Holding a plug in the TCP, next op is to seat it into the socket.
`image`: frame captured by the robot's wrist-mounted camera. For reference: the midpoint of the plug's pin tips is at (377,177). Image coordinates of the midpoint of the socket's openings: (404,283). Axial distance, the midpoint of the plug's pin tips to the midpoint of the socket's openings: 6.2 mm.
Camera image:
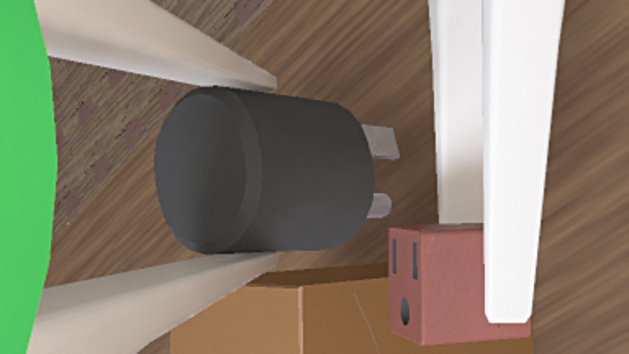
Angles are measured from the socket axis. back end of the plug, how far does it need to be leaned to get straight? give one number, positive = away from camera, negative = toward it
+33°
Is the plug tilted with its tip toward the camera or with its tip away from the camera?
It's tilted 33° with its tip away from the camera.
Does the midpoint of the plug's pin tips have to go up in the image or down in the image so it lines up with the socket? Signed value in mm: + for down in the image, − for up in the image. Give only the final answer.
+21.8
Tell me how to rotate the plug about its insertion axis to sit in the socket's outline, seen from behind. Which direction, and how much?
Clockwise, 19 degrees
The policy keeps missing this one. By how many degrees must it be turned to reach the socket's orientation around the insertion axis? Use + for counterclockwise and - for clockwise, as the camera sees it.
-19°
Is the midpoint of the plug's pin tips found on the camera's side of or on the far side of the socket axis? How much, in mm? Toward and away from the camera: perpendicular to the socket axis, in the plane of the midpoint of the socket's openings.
2.6 mm to the camera's side
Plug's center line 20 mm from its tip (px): (311,174)
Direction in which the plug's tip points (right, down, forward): [0.59, 0.07, 0.80]
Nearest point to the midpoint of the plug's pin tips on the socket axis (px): (376,284)
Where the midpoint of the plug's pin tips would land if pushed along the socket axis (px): (405,177)
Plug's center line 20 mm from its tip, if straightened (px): (281,179)
